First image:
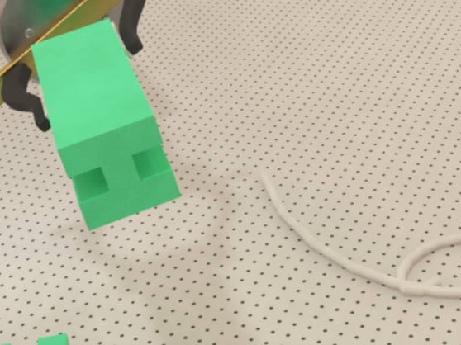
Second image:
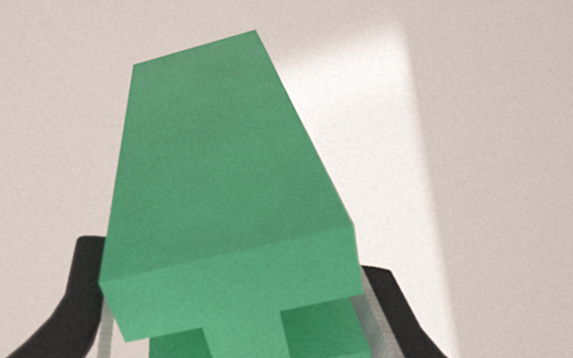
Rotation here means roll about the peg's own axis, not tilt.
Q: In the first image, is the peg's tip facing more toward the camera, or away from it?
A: toward
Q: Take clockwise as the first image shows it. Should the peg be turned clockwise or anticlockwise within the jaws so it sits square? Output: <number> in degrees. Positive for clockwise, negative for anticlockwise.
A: -24
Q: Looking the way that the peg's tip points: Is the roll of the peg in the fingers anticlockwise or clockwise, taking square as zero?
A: anticlockwise
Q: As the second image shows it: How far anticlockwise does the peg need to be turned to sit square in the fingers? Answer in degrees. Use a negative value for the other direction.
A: -24
